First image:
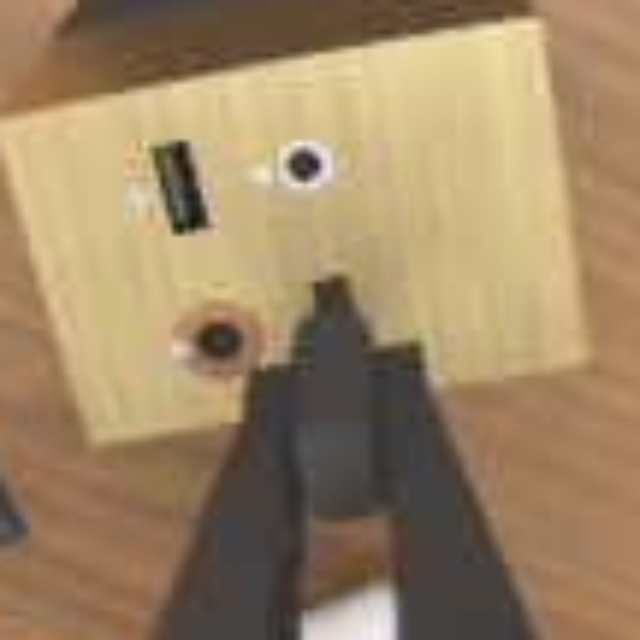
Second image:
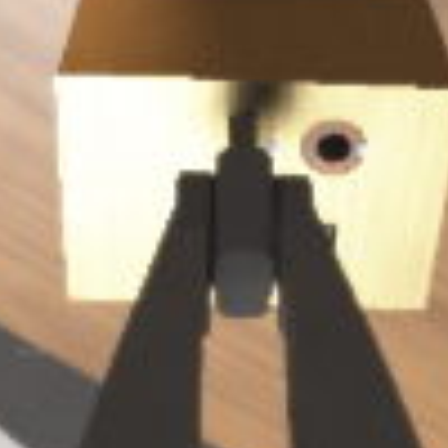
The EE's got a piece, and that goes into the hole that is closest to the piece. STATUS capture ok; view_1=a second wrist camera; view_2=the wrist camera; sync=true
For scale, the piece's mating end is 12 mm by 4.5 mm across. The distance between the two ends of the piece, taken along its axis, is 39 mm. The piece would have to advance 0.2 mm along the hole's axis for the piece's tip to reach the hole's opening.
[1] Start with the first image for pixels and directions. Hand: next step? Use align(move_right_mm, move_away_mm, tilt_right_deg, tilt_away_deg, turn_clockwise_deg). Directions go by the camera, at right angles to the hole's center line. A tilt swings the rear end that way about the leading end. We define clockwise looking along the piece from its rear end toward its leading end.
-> align(-0.1, -0.2, 0, 0, 0)
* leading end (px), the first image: [338, 322]
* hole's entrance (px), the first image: [337, 320]
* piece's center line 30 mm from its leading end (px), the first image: [338, 433]
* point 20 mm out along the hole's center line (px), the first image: [337, 390]
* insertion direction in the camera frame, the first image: [0.02, -0.48, 0.88]
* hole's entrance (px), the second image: [242, 144]
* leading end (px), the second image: [242, 144]
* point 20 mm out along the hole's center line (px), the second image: [243, 210]
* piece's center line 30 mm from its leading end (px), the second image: [243, 247]
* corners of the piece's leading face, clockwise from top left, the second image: [230, 114], [256, 115], [253, 173], [228, 172]
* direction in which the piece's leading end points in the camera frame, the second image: [0.01, -0.57, 0.82]
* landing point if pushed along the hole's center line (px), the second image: [242, 143]
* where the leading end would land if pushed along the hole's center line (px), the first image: [338, 321]

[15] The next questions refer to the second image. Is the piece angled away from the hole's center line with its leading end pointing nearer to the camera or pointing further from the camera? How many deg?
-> 0°
